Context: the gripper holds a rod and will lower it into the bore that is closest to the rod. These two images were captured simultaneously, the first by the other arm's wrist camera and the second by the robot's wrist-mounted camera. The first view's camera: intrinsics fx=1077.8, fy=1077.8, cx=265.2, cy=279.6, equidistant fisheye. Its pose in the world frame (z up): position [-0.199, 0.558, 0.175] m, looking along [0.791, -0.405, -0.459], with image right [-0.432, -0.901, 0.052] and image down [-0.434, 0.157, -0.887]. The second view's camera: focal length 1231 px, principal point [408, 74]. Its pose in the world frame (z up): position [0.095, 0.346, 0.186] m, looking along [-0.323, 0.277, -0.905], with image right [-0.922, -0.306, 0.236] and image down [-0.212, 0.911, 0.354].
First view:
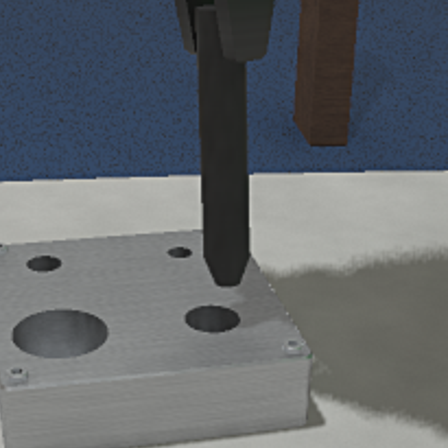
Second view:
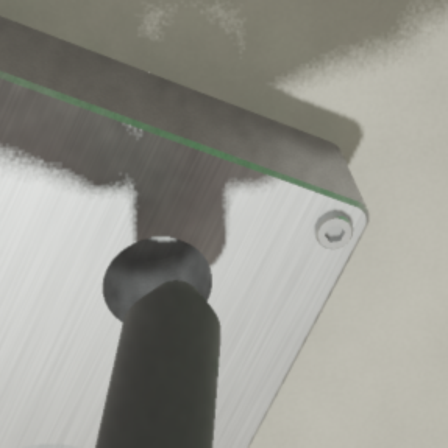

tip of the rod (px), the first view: [227, 282]
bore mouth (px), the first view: [212, 318]
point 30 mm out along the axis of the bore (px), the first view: [215, 229]
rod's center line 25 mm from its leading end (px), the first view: [225, 202]
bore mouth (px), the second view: [158, 285]
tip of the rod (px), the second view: [175, 303]
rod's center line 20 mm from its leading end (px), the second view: [164, 379]
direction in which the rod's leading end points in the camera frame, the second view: [-0.10, -0.33, 0.94]
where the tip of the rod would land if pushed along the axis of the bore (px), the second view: [171, 262]
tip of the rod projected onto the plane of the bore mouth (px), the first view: [226, 318]
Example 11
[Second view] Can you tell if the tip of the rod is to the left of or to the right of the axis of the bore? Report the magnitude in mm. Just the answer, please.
2.4 mm right
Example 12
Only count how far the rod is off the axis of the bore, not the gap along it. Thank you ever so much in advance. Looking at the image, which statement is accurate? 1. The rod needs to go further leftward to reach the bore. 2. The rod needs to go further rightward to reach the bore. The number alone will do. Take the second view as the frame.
1
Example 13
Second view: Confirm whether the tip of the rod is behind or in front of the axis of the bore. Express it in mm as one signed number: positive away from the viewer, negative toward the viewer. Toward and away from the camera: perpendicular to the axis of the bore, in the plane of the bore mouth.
-3.6
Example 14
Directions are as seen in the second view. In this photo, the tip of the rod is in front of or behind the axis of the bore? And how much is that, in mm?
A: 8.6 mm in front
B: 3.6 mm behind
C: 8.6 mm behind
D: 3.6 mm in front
D
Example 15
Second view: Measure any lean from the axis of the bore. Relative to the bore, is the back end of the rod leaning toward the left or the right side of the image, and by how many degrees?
Toward the left side, 7.6 degrees
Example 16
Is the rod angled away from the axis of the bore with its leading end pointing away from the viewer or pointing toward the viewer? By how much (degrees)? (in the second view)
2.2° away
